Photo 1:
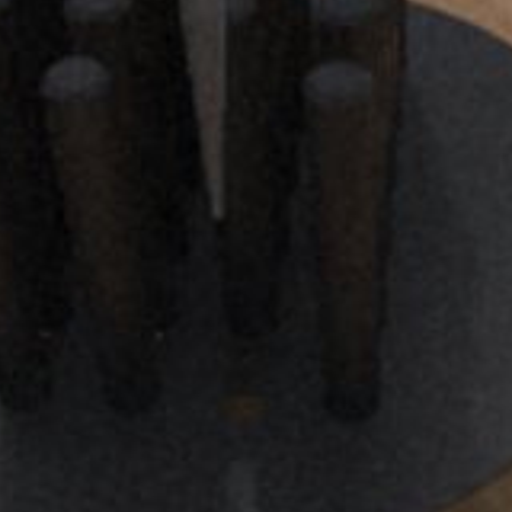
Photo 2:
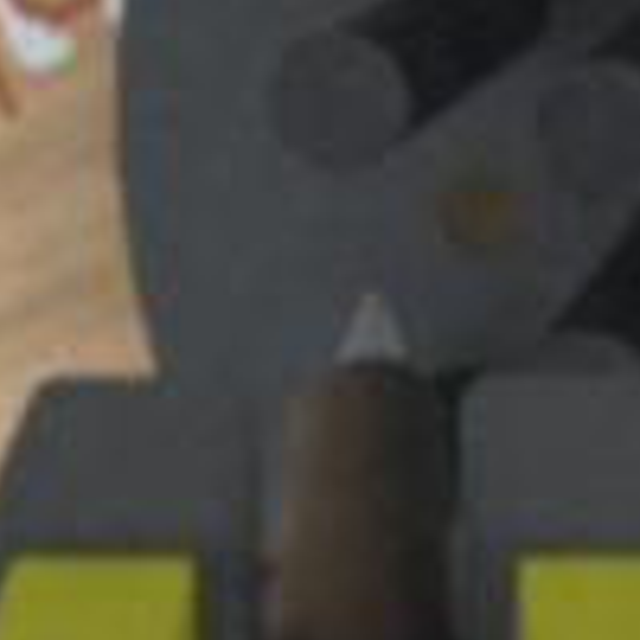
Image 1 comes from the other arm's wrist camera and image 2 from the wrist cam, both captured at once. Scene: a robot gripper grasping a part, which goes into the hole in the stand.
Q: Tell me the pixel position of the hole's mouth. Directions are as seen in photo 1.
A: [242, 402]
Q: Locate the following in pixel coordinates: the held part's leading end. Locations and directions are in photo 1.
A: [217, 215]
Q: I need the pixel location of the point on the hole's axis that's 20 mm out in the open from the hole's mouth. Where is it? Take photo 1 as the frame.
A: [231, 306]
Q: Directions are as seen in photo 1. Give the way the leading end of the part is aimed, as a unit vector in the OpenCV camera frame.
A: [0.03, 0.81, 0.59]
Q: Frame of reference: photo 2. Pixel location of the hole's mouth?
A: [481, 212]
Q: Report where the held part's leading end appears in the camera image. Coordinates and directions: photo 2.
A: [373, 298]
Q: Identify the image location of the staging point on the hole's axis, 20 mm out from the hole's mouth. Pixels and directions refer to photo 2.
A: [434, 257]
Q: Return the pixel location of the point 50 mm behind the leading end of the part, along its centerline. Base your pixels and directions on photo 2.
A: [367, 494]
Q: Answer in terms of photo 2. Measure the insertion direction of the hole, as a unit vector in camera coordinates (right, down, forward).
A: [0.19, -0.23, 0.95]
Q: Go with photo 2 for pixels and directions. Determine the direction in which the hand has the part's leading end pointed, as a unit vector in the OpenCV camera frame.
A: [0.00, -0.25, 0.97]
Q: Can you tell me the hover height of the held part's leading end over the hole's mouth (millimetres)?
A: 37.7 mm
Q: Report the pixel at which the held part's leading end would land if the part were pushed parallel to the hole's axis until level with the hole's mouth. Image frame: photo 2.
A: [471, 207]
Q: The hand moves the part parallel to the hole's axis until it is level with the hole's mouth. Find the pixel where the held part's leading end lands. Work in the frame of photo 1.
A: [239, 406]
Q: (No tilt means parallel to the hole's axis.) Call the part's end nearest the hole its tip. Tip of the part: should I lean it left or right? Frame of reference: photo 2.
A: Right.
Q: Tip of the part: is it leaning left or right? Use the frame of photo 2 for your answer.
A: Left.
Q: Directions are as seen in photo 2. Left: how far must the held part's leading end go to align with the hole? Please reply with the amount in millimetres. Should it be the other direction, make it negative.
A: -0.8
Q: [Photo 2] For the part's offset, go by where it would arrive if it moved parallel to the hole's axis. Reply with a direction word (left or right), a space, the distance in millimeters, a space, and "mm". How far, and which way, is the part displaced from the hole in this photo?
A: left 0.8 mm
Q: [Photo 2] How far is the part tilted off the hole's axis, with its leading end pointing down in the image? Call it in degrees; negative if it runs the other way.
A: -1
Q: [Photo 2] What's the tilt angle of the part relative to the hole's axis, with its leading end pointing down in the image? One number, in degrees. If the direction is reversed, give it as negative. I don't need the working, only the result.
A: -1
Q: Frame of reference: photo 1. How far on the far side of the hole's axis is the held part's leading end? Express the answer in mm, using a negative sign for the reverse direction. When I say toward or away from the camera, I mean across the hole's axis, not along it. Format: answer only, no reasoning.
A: -0.7
